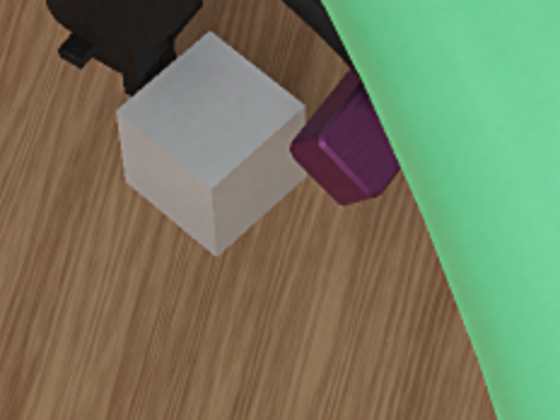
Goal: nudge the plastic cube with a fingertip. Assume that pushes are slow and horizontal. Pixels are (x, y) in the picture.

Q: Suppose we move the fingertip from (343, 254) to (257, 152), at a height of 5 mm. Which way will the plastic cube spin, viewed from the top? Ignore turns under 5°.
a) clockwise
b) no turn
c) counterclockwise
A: c
